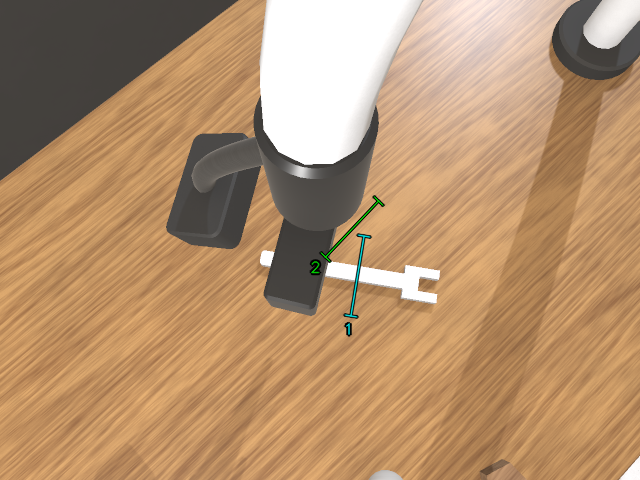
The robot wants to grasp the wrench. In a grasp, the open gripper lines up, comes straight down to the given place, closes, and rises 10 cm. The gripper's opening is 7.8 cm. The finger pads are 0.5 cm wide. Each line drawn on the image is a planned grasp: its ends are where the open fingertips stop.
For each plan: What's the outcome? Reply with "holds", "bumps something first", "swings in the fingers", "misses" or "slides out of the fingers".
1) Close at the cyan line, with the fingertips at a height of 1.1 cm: misses
